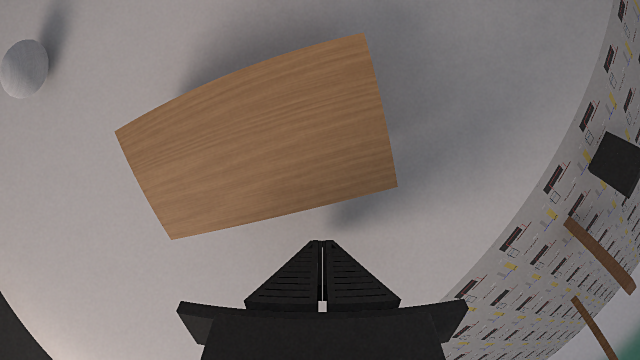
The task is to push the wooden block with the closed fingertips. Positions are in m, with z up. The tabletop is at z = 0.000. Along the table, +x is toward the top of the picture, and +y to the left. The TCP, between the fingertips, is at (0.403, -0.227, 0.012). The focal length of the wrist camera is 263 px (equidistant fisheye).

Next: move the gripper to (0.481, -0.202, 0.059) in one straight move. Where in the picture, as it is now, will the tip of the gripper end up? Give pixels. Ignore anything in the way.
(209, 114)

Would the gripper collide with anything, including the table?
Yes

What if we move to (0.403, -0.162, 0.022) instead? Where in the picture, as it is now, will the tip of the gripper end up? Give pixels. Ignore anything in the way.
(194, 256)

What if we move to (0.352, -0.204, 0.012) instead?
(285, 308)
